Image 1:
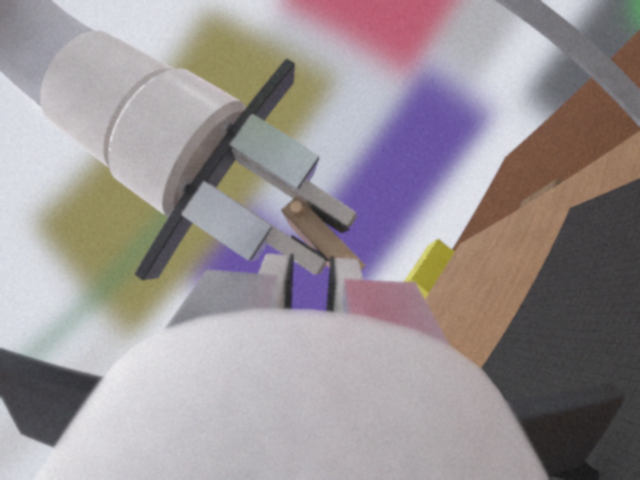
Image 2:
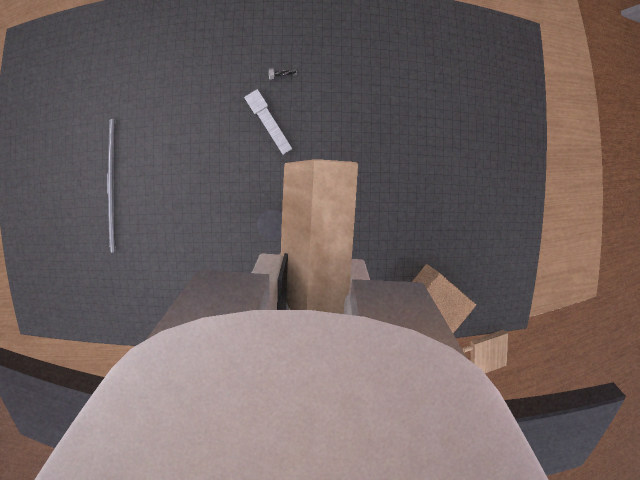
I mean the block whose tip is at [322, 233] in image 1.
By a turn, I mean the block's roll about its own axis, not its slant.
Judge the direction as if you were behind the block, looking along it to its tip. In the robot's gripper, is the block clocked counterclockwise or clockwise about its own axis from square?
Counterclockwise
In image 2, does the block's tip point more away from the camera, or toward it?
Away
